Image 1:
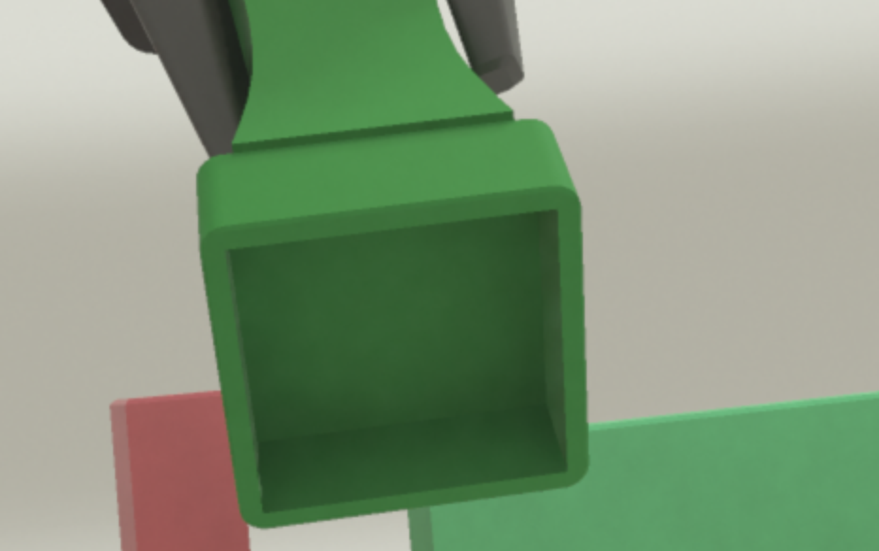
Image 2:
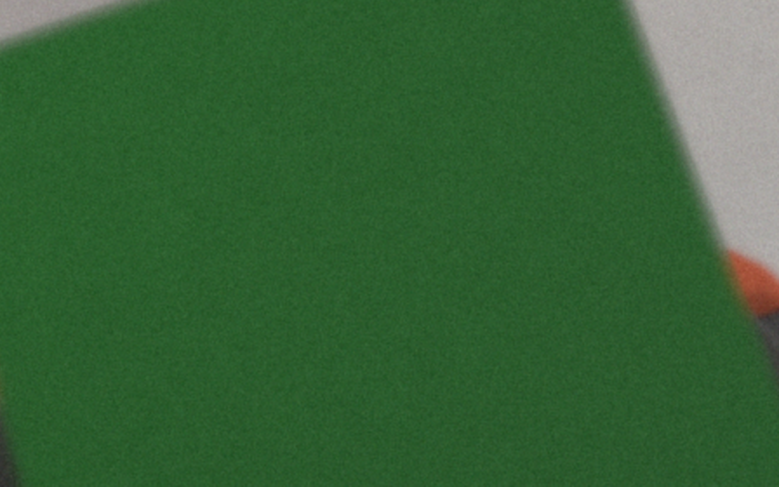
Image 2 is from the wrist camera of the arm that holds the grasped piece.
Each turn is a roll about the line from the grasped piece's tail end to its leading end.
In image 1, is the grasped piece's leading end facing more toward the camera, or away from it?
toward
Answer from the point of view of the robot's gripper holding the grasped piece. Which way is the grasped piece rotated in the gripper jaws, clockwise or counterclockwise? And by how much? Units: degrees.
counterclockwise, 18°
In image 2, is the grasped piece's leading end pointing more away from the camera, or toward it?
away
